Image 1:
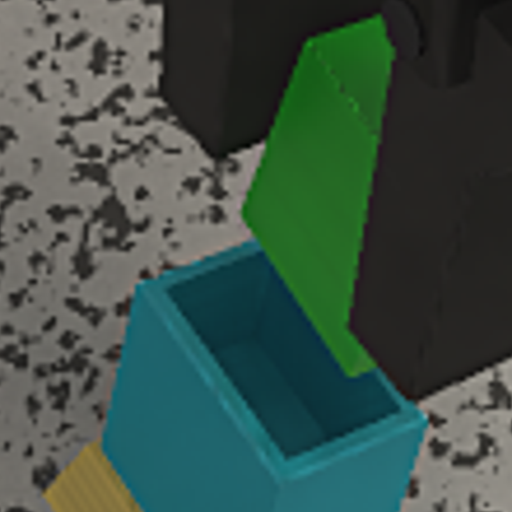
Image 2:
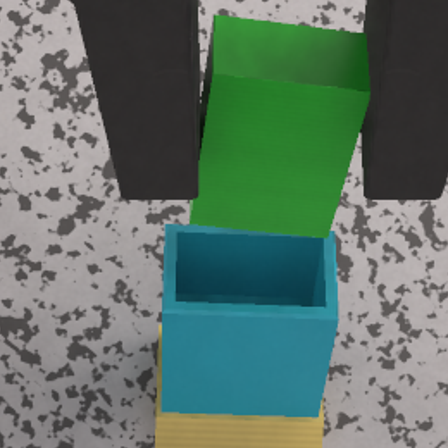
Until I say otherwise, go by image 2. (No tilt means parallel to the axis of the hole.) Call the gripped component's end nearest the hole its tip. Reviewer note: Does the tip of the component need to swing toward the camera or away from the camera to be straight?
The tip needs to swing 2° away from the camera.
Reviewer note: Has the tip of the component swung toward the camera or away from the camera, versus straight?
The tip has swung 2° toward the camera.
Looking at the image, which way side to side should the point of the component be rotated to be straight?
Right
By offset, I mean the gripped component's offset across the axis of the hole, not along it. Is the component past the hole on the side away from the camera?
Yes
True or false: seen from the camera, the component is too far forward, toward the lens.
False
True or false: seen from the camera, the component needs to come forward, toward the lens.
True
